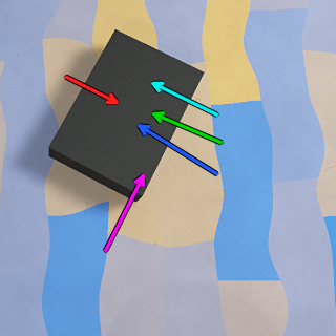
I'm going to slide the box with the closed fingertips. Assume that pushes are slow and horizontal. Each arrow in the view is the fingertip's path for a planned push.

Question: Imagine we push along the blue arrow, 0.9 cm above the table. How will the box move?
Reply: It slides along with almost no turn.
